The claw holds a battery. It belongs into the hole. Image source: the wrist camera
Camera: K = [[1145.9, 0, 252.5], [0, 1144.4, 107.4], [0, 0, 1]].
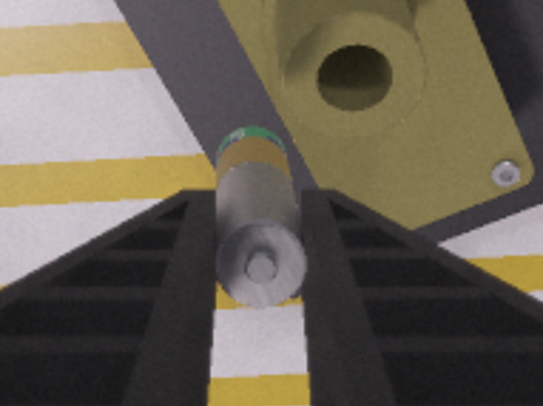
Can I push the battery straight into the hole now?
Not yet. Swing the battery's tail end 18° further from the camera, pivoting on its tip. Move the battery 17.6 mm to the right. Then guide it straight in.
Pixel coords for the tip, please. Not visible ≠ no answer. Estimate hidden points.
[251, 159]
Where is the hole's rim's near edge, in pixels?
[350, 45]
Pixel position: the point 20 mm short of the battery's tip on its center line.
[255, 200]
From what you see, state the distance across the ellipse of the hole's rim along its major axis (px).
77 px
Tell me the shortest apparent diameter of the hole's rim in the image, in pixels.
66 px
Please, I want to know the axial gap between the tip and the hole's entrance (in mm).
18.6 mm
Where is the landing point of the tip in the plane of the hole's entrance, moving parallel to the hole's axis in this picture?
[247, 97]
